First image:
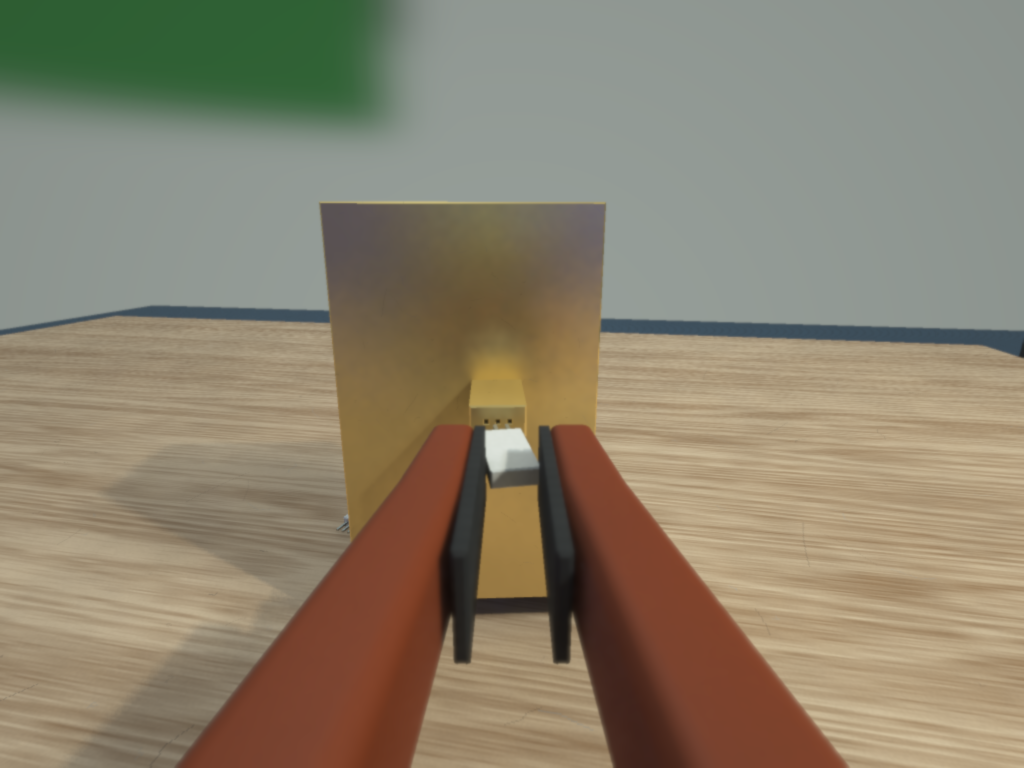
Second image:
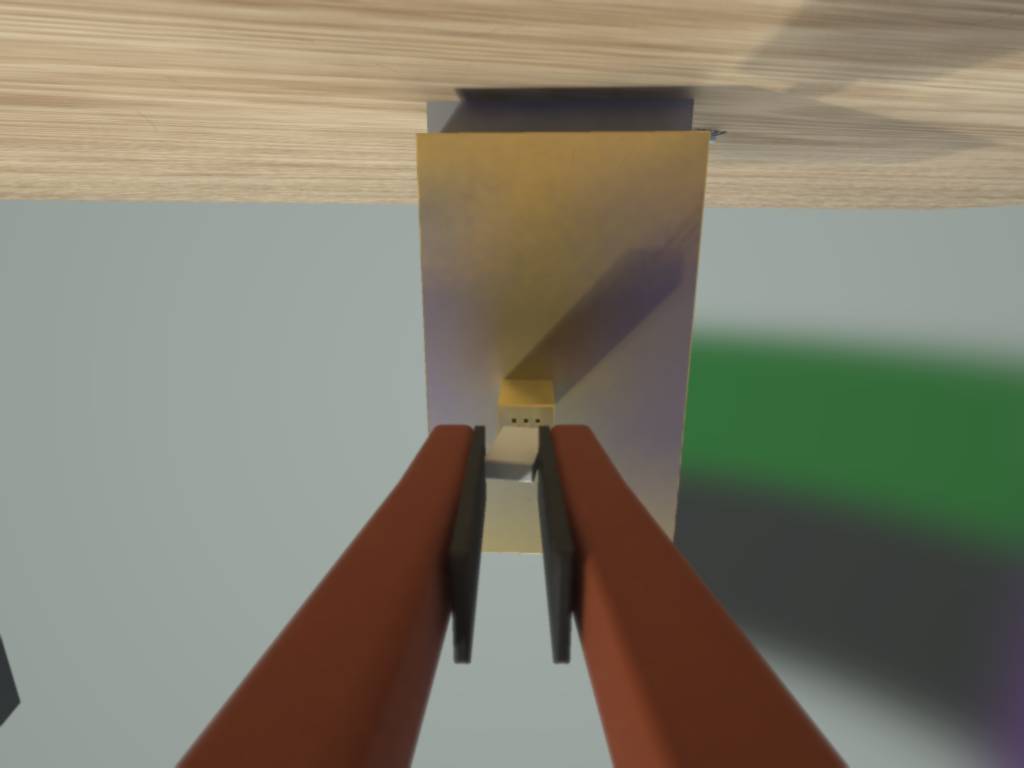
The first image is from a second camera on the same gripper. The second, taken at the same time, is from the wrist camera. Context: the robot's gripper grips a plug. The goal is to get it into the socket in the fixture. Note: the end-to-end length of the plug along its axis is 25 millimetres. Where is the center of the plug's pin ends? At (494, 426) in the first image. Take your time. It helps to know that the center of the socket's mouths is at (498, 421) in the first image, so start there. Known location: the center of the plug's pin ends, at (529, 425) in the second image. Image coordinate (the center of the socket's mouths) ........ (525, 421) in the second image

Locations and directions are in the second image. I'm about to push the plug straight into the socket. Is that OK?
No. Tilt the plug's rear end 8° to the right, pivoting on its tip. Shift the plug 0.7 mm to the left. Then guide it straight in.
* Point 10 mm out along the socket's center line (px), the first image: (498, 438)
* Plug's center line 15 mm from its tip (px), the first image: (506, 455)
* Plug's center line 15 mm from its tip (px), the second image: (517, 451)
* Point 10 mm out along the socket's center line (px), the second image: (525, 437)
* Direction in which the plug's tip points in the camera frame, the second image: [0.18, -0.24, 0.95]
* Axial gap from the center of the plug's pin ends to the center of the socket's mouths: 2.8 mm
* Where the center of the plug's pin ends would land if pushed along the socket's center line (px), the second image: (529, 421)
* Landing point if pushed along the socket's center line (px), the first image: (494, 421)
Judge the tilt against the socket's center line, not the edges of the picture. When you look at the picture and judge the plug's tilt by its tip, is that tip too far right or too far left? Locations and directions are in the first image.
The tip is too far left.
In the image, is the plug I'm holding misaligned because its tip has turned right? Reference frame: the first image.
No
